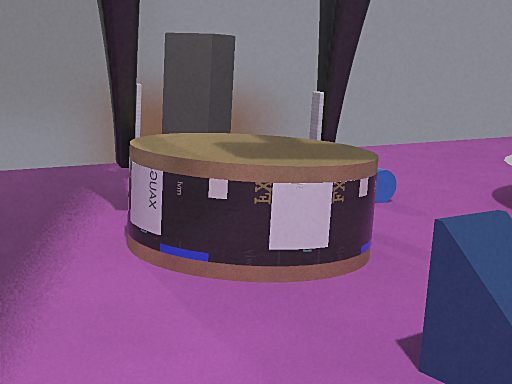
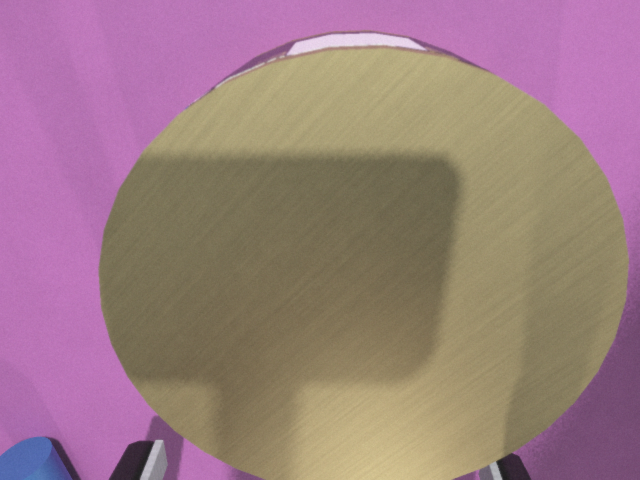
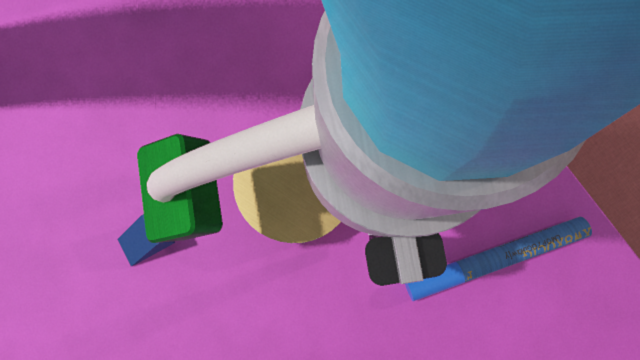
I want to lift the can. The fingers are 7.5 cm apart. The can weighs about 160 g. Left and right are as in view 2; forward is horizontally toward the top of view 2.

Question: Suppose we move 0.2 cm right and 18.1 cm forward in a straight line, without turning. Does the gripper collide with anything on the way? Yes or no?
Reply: Yes
